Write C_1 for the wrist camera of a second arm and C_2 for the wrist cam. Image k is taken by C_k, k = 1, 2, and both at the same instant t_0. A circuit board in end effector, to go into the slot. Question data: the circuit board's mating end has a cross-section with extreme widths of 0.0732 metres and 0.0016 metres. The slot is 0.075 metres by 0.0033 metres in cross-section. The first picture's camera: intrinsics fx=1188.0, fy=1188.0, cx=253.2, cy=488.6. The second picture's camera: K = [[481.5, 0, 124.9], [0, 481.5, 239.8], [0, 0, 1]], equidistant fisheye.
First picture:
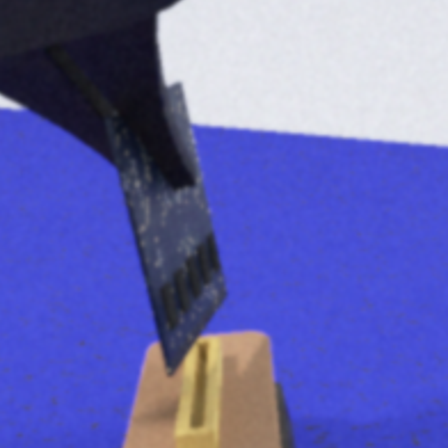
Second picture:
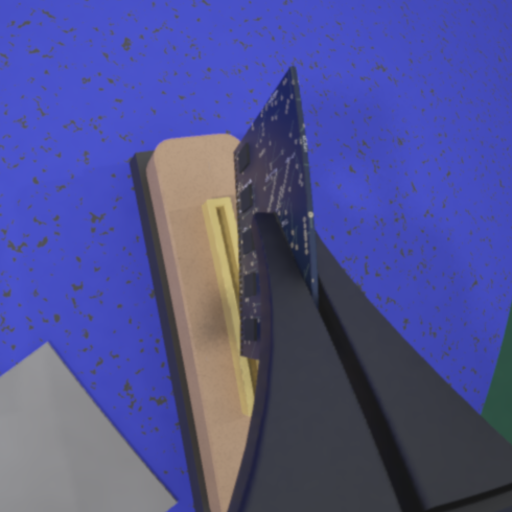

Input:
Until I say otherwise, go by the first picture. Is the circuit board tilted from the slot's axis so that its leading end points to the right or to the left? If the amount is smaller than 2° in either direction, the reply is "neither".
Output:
right
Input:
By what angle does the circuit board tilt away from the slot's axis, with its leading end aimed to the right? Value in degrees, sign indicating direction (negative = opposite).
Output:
6.4
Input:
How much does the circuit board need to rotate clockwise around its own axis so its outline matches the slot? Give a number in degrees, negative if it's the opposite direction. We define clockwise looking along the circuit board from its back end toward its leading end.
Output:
-10.7
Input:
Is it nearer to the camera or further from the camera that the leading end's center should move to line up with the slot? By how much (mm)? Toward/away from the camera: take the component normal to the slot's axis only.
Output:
nearer, 18.9 mm
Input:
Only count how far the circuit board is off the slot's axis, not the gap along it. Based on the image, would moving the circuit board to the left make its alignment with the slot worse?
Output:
No
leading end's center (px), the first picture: x=201, y=332
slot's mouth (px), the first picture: x=199, y=379
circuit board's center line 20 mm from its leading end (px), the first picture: x=184, y=261
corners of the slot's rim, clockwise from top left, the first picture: x=197, y=340, x=208, y=339, x=202, y=426, x=188, y=428
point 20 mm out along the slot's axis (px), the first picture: x=191, y=305
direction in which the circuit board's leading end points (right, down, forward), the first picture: [0.20, 0.90, 0.38]
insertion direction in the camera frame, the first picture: [0.09, 0.92, 0.39]
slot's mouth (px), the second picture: x=241, y=305
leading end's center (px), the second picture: x=240, y=250
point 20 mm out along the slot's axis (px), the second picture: x=264, y=301
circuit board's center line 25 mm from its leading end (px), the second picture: x=261, y=237
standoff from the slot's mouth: 7.4 mm
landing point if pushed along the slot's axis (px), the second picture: x=232, y=254
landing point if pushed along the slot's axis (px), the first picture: x=204, y=358
